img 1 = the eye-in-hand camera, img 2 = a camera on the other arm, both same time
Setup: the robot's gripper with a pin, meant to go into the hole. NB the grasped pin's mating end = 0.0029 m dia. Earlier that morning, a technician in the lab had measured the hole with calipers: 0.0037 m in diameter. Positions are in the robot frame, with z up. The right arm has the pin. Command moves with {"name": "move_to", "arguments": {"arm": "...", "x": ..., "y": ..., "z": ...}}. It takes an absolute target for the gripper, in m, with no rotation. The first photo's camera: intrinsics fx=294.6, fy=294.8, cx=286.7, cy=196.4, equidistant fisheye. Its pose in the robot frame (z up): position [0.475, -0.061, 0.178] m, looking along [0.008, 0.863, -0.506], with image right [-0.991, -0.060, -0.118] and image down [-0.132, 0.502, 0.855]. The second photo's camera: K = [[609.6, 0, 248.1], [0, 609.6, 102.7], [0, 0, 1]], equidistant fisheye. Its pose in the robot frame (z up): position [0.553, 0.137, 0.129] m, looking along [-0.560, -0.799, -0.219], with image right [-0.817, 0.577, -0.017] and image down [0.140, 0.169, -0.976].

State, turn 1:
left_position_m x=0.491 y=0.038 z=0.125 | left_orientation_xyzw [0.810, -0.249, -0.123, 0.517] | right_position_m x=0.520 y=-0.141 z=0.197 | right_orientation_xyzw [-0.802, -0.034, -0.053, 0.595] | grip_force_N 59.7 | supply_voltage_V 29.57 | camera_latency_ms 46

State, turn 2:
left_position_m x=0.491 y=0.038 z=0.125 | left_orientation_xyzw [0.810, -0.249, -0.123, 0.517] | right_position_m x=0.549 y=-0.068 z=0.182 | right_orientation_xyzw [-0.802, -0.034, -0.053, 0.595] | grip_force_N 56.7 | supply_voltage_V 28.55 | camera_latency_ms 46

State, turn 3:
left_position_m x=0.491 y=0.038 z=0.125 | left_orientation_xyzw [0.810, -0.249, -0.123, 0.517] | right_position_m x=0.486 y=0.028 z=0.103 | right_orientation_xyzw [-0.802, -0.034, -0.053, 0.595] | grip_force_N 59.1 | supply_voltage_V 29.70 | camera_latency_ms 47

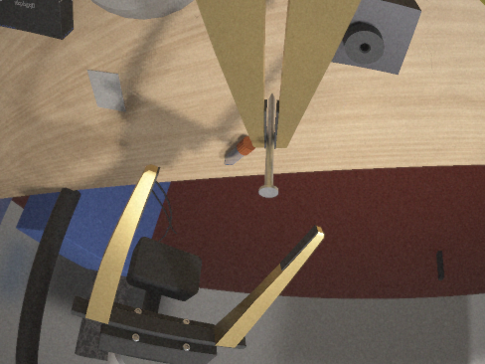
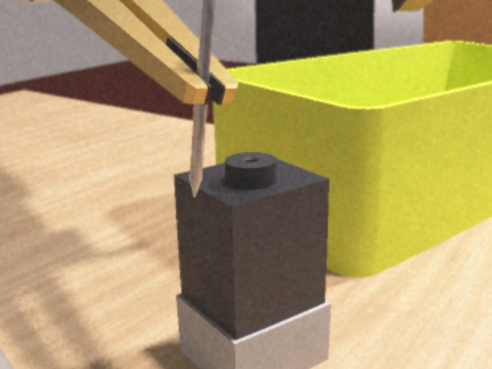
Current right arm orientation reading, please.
[-0.802, -0.034, -0.053, 0.595]

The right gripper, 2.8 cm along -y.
{"name": "move_to", "arguments": {"arm": "right", "x": 0.486, "y": 0.000, "z": 0.103}}

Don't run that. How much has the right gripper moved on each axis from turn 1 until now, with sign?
x=-0.034 y=0.169 z=-0.094
